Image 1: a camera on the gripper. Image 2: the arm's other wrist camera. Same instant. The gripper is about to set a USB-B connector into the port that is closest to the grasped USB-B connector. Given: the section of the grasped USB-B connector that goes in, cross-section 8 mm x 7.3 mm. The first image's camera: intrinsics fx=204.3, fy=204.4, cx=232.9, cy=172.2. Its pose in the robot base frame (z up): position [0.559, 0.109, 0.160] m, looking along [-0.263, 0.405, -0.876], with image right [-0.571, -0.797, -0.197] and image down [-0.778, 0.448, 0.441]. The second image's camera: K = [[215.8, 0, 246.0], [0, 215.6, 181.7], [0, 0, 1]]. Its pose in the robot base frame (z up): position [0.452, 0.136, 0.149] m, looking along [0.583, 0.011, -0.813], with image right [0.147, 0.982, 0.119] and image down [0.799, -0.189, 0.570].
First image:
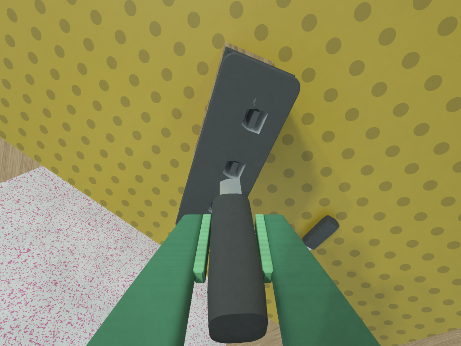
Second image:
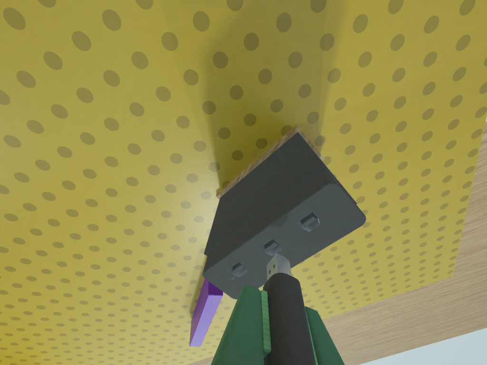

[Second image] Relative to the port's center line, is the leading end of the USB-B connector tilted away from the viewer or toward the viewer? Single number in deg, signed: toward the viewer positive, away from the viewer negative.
-2

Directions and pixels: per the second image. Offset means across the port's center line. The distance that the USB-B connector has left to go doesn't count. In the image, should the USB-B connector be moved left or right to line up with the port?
Left

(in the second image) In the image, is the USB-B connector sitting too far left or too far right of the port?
Right

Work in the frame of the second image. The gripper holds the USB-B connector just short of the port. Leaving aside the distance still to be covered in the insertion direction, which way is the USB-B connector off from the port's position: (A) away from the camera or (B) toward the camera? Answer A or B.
B

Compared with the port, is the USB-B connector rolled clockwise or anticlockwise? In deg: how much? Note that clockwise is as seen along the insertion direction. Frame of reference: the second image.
anticlockwise, 20 degrees

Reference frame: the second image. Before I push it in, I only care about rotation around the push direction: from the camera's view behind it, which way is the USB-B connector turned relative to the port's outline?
Counterclockwise

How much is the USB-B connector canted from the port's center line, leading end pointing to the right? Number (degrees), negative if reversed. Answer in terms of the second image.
1
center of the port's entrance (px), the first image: (233, 169)
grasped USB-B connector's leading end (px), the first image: (229, 187)
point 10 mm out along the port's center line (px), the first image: (233, 183)
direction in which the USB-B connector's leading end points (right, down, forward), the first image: [-0.05, -0.53, 0.85]
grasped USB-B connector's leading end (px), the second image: (278, 262)
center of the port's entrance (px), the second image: (271, 248)
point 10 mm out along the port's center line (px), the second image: (273, 264)
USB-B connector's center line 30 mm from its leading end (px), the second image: (286, 336)
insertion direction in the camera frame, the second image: [0.03, -0.43, 0.90]
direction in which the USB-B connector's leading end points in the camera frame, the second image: [0.06, -0.41, 0.91]
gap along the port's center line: 9 mm
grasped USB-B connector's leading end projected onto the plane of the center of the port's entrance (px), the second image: (276, 246)
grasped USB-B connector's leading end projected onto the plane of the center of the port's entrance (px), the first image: (229, 174)

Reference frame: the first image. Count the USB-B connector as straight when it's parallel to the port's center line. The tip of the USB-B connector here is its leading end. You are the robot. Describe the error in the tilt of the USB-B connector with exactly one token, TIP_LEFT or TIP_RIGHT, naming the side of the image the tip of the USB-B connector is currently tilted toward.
TIP_LEFT

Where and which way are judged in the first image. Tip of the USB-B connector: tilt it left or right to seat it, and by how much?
Right by 2°

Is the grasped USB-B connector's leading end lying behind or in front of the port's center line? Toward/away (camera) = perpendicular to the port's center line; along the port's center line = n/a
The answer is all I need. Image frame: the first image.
behind
